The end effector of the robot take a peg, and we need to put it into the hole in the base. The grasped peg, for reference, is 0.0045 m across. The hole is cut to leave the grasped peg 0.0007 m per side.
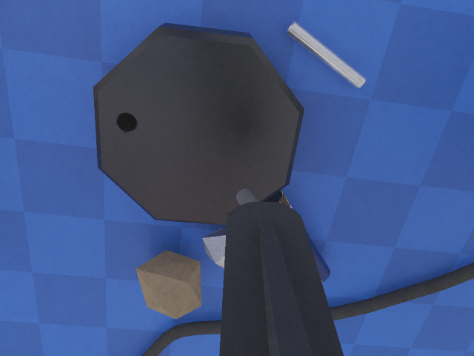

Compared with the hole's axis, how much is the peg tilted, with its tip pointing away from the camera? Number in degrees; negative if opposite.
+6
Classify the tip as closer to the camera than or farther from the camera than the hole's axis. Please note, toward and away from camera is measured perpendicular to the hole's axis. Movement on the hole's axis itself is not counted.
farther
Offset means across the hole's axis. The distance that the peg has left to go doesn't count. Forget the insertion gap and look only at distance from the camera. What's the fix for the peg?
Move it toward the camera.
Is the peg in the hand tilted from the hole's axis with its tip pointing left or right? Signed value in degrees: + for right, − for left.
-15
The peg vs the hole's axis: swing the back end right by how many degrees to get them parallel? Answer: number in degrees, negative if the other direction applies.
-15
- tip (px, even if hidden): (243, 195)
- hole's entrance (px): (126, 123)
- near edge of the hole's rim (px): (127, 113)
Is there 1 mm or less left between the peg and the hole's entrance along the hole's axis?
no
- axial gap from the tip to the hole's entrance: 15.8 mm
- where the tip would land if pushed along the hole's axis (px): (240, 171)
